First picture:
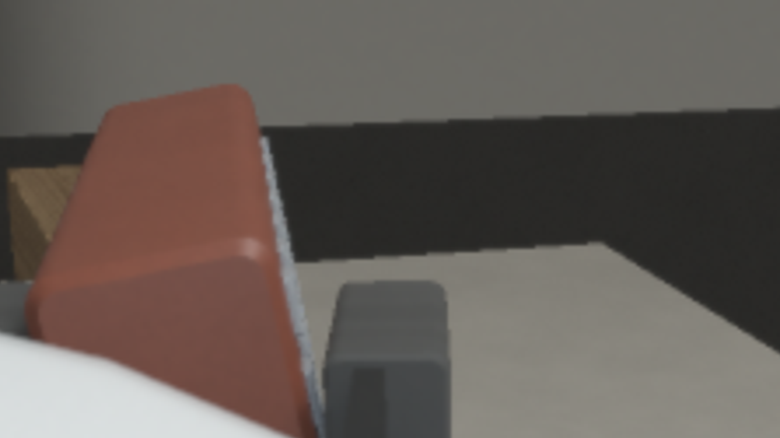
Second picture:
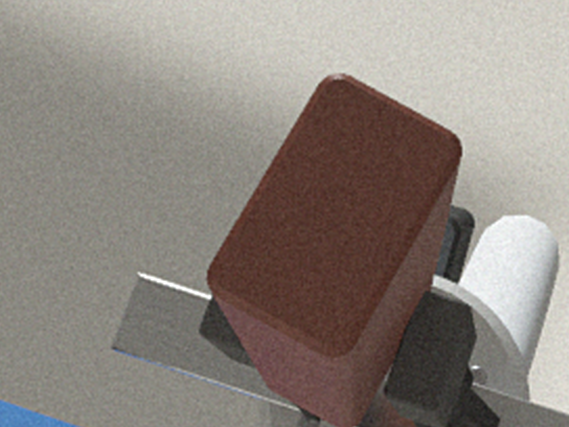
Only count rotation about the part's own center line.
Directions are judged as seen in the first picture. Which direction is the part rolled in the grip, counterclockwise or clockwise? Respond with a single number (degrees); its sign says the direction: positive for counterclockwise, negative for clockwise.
10
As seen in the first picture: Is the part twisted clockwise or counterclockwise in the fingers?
counterclockwise
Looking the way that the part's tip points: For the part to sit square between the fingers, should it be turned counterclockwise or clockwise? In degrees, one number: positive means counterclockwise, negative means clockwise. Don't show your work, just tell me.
-10
